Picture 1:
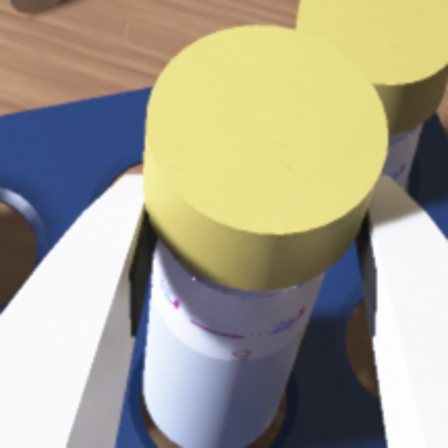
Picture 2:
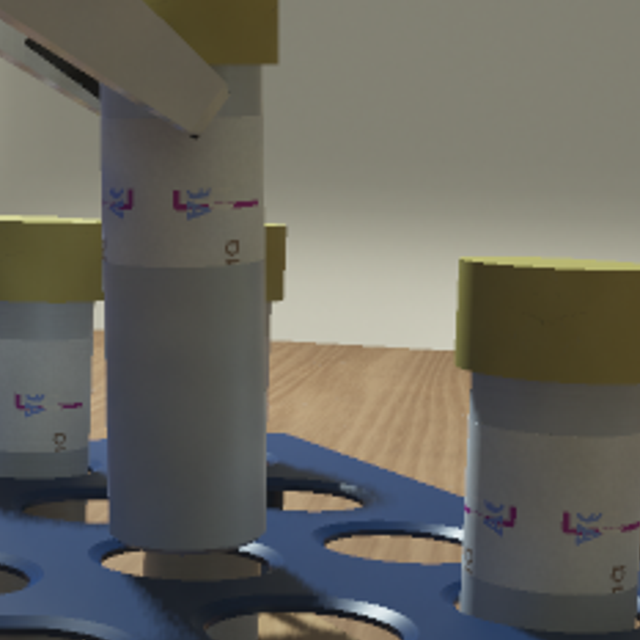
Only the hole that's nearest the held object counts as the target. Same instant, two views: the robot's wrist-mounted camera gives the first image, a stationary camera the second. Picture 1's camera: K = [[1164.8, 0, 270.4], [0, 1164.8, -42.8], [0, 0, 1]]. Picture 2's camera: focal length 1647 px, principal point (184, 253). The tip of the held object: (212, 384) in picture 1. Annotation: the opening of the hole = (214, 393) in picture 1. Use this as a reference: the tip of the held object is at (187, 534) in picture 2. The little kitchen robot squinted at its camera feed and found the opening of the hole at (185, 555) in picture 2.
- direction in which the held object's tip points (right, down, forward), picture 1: [-0.12, 0.64, 0.76]
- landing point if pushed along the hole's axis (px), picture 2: (187, 554)

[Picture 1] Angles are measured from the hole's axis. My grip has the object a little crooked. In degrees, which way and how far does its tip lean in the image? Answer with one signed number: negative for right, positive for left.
3°

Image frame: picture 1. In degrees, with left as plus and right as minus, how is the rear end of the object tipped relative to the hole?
-3°
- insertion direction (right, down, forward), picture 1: [-0.07, 0.69, 0.72]
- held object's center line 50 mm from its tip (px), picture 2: (182, 184)
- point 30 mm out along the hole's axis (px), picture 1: (221, 308)
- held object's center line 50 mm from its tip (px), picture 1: (242, 246)
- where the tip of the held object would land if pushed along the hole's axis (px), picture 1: (212, 392)

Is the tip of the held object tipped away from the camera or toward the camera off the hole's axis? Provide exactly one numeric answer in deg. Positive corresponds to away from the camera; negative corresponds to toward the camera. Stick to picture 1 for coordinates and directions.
3

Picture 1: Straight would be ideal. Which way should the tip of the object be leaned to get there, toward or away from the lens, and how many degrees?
Toward the lens, 3°
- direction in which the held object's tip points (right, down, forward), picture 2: [0.01, 0.99, 0.11]
